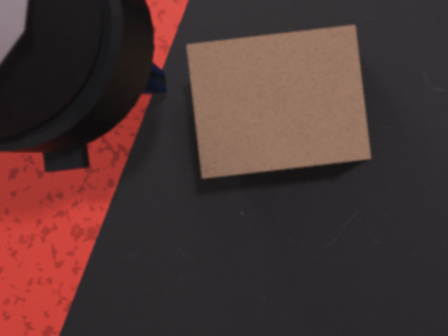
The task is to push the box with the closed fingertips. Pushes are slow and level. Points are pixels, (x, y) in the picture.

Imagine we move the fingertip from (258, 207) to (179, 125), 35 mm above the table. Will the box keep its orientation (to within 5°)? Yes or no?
No
